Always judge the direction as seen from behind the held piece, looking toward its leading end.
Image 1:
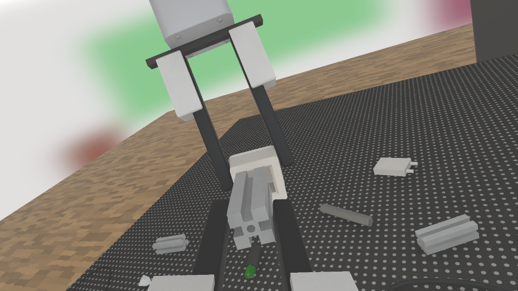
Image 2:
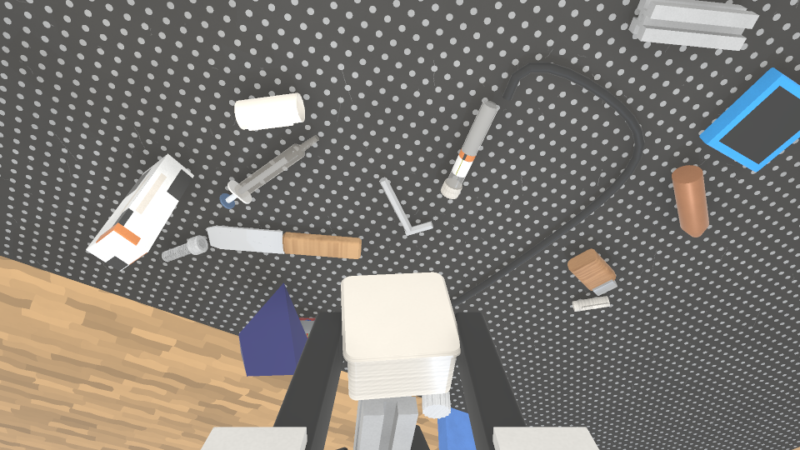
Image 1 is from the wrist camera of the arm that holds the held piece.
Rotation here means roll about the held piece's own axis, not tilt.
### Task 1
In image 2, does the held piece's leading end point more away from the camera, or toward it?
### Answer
toward
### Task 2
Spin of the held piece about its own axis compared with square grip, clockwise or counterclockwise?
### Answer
counterclockwise
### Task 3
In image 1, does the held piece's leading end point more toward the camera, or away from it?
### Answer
away
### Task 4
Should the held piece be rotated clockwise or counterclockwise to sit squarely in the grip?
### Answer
clockwise
